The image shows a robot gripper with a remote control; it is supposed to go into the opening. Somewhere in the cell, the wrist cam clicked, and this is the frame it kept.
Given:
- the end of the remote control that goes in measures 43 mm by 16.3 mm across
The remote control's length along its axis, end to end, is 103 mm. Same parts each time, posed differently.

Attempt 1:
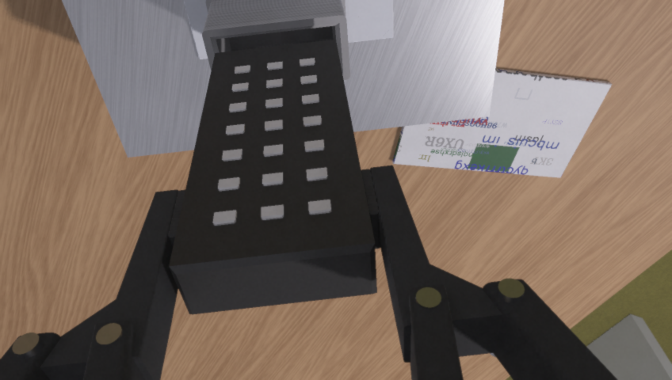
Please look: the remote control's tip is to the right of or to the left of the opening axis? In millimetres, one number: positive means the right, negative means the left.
0.0
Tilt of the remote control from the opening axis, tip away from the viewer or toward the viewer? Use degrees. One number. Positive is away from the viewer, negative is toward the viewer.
0
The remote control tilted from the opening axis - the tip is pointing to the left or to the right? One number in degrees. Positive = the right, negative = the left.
0
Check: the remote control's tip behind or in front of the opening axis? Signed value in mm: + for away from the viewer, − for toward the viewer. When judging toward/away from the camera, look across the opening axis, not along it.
0.0
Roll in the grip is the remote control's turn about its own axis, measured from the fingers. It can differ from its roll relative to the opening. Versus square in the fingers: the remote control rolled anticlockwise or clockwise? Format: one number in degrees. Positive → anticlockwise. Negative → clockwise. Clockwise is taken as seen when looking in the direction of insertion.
0
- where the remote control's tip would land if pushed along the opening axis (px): (278, 56)
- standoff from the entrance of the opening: 7.7 mm

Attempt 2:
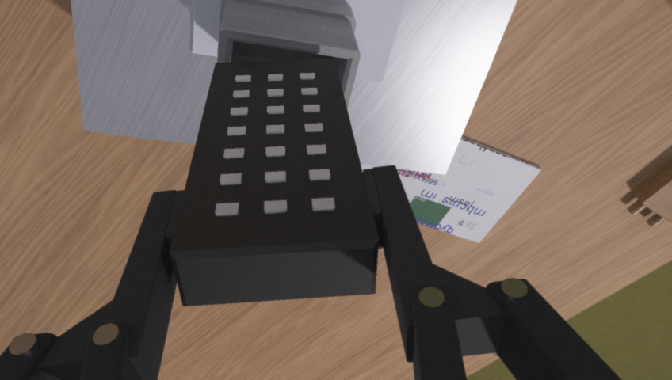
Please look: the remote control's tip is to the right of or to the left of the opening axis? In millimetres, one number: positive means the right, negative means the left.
-3.9
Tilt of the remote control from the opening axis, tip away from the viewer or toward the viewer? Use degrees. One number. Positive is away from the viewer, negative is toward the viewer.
3
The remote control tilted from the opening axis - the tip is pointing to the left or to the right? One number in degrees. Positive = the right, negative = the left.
0
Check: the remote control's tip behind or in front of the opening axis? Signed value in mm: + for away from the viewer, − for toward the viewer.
-0.3
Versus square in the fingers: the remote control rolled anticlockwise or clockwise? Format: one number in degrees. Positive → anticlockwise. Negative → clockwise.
-5
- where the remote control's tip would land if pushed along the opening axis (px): (277, 72)
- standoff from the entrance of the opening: 6.9 mm
